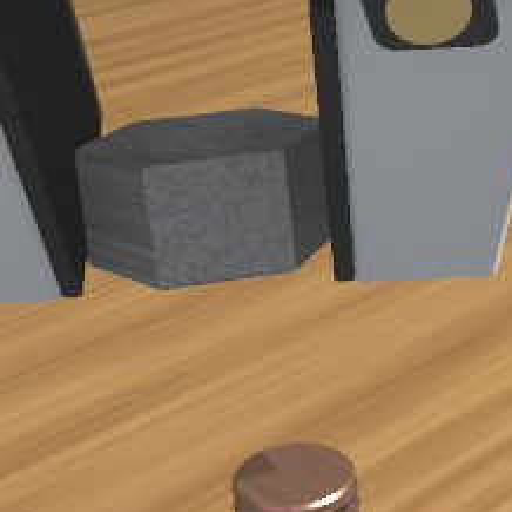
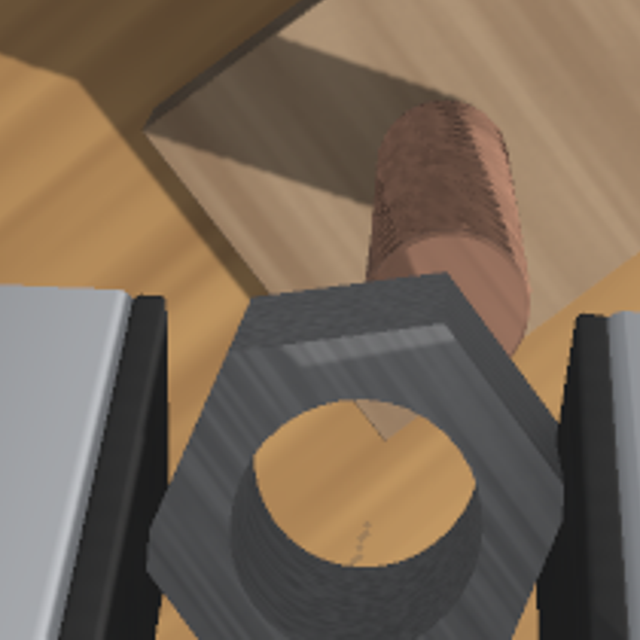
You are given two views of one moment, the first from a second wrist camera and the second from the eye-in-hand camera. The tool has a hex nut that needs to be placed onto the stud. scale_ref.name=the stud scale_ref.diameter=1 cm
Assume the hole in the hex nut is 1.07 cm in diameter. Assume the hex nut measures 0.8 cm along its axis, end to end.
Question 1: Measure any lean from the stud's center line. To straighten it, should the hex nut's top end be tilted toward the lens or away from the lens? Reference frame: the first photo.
Toward the lens, 6 degrees.

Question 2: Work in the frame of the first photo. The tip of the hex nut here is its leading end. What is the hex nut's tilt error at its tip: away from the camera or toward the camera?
The tip is off by 6° toward the camera.

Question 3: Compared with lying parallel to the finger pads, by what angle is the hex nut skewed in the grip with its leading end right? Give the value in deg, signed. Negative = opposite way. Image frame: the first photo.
2

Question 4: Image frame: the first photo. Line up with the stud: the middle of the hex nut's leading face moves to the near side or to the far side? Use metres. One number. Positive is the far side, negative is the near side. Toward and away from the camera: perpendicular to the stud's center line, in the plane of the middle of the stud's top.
-0.0012
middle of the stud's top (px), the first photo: (293, 473)
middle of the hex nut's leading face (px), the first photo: (218, 249)
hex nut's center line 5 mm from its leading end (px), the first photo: (209, 182)
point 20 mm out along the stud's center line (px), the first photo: (272, 235)
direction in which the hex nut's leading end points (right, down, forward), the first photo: [0.08, 0.95, 0.31]
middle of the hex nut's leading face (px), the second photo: (368, 451)
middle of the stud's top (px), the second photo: (447, 311)
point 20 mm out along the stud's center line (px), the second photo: (453, 482)
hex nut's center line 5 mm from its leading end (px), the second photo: (361, 494)
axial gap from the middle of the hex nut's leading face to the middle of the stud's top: 0.0188 m
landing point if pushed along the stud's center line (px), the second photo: (378, 296)
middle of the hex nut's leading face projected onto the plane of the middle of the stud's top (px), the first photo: (242, 471)

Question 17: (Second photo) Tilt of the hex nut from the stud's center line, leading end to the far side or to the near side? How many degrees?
6° to the far side

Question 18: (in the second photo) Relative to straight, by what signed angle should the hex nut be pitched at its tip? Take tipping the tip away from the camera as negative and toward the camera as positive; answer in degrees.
+6°

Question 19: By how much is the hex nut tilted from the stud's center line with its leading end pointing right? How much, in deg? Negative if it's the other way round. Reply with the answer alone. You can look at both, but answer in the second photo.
2
